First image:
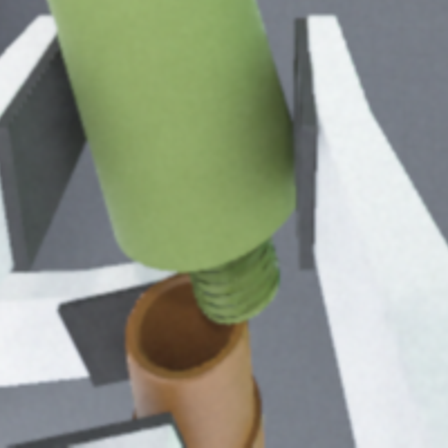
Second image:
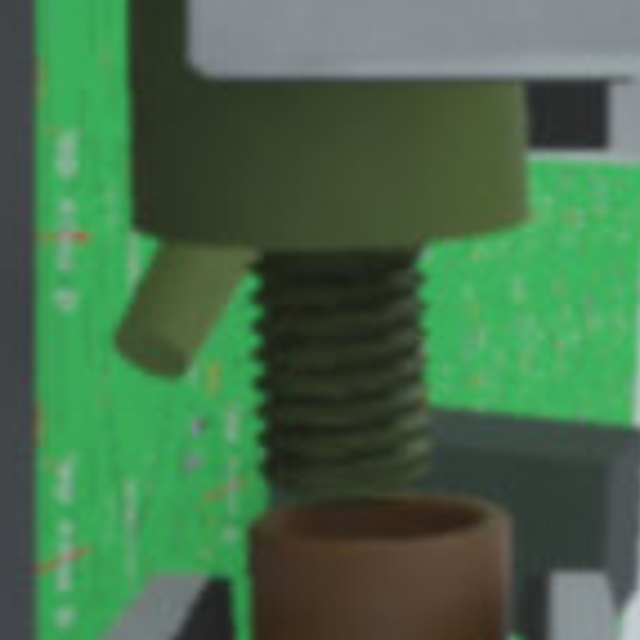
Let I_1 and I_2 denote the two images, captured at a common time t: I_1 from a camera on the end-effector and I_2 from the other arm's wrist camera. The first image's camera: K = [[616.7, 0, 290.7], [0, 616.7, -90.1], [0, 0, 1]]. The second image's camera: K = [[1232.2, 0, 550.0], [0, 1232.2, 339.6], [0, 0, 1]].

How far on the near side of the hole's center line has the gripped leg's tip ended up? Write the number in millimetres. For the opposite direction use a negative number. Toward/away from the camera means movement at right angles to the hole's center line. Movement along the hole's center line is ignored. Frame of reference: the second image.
-10
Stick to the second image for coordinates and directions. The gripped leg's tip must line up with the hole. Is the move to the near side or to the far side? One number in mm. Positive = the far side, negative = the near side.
-10
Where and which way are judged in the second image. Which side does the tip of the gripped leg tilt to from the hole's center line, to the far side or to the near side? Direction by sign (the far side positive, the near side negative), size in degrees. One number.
10
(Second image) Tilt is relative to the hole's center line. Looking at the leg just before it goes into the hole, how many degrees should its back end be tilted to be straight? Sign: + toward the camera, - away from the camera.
-10°
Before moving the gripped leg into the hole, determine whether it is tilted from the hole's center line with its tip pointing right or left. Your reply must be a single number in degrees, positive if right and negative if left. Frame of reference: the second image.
1
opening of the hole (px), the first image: (187, 319)
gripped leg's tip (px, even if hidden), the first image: (239, 285)
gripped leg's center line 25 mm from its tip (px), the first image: (207, 175)
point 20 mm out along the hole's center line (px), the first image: (177, 230)
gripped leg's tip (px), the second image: (345, 468)
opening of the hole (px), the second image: (380, 516)
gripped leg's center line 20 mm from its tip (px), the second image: (336, 249)
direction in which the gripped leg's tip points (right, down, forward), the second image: [0.00, 0.97, 0.23]
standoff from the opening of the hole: 2 mm
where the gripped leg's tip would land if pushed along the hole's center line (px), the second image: (346, 495)
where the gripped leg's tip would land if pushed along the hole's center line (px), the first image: (240, 295)
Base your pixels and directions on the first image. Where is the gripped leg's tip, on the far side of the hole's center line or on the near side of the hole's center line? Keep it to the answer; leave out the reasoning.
far side
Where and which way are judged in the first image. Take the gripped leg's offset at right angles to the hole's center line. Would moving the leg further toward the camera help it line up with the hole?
Yes
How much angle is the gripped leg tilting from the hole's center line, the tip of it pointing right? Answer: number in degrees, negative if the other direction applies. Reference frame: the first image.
9
